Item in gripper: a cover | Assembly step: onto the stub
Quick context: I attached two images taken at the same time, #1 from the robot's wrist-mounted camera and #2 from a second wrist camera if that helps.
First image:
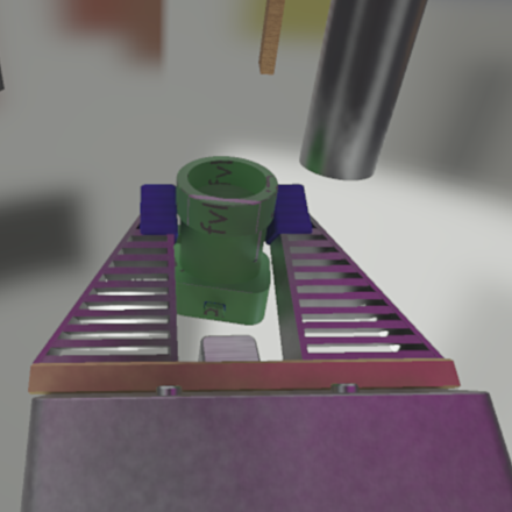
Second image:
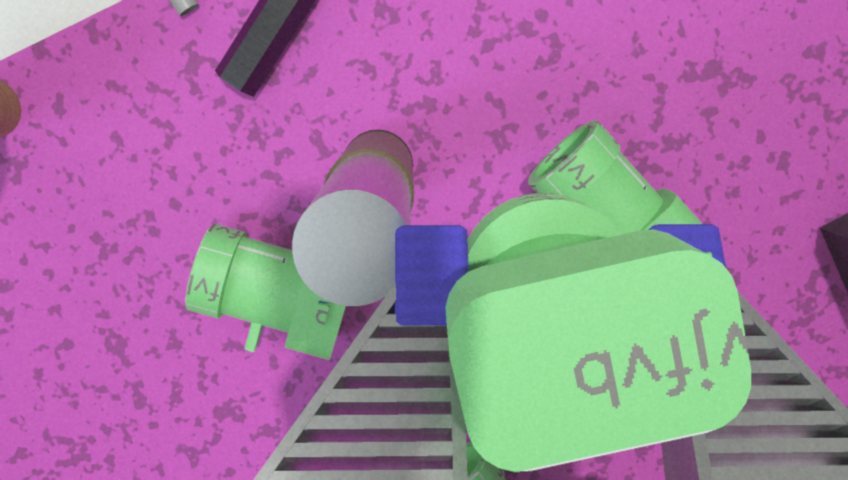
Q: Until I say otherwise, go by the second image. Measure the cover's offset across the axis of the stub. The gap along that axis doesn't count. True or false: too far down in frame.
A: True
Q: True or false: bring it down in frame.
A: False
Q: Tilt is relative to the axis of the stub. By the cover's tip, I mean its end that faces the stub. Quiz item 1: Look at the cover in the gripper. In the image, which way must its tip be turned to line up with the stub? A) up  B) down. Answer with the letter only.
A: A
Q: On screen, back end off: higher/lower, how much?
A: Higher, 2°
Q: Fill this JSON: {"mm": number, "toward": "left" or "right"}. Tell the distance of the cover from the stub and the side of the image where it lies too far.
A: {"mm": 30.2, "toward": "right"}
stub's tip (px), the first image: (335, 164)
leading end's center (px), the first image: (226, 177)
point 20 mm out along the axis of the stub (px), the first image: (320, 226)
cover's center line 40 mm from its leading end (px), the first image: (216, 288)
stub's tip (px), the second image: (352, 248)
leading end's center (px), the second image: (541, 274)
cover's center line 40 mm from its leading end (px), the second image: (593, 353)
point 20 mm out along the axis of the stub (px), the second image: (341, 281)
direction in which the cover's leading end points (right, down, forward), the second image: [0.01, -0.17, 0.99]
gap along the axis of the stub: 1.9 mm
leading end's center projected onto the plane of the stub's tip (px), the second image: (539, 271)
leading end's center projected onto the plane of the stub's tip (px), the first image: (227, 171)
